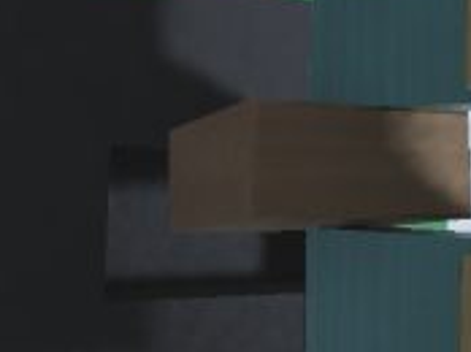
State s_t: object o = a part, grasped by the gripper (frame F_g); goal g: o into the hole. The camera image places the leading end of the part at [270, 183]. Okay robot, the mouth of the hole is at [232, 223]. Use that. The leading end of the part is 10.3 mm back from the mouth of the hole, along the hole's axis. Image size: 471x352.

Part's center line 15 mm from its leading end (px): [327, 171]
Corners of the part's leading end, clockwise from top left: [171, 136], [357, 142], [359, 225], [173, 228]
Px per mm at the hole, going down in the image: 7.6
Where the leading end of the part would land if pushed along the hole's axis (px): [233, 181]
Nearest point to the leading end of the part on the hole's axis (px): [268, 228]

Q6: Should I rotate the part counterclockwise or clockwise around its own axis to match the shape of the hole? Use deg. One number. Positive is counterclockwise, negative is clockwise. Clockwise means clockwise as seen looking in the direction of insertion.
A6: -1

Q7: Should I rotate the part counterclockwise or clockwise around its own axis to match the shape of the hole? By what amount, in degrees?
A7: 1° clockwise

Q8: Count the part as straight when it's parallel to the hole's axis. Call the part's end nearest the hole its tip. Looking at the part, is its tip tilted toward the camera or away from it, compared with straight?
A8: away

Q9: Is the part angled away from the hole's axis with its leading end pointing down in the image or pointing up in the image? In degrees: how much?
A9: 6° down
